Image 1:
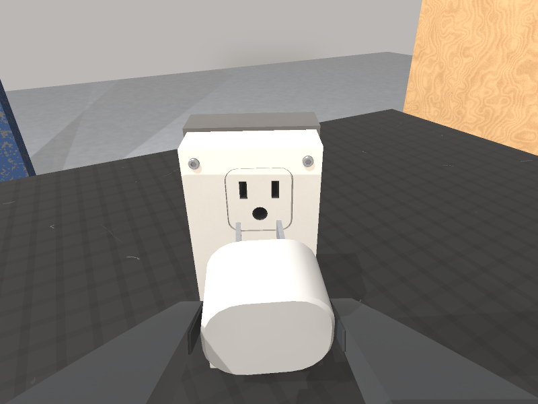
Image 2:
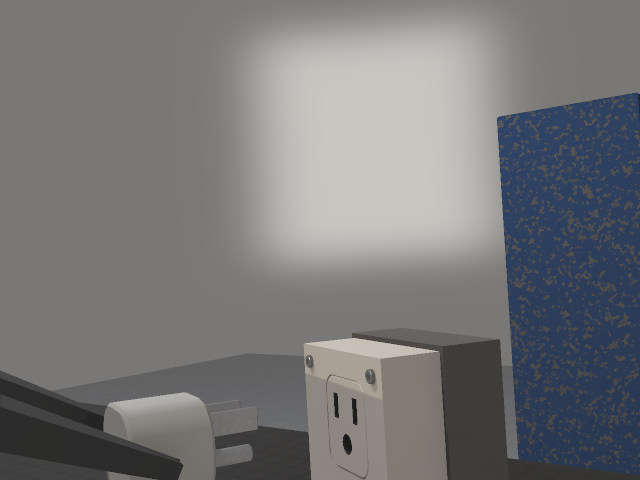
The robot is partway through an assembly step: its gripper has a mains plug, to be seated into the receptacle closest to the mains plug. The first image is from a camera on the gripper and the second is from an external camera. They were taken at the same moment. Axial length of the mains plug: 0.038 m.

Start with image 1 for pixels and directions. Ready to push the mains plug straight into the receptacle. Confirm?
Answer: Not yet. Swing the mains plug's rear end 3.7° left, pivoting on its tip. Shift the mains plug 3 mm away from the camera. Then guide it straight in.
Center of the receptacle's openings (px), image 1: [259, 201]
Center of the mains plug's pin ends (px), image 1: [259, 242]
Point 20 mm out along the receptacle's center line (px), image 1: [259, 229]
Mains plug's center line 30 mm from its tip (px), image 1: [266, 313]
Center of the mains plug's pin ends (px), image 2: [249, 431]
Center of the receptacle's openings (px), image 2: [346, 425]
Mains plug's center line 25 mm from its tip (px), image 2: [165, 446]
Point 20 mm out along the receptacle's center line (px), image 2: [285, 434]
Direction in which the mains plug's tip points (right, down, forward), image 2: [0.88, -0.04, 0.47]
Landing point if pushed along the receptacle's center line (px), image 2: [345, 416]
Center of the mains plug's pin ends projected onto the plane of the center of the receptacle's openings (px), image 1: [259, 195]
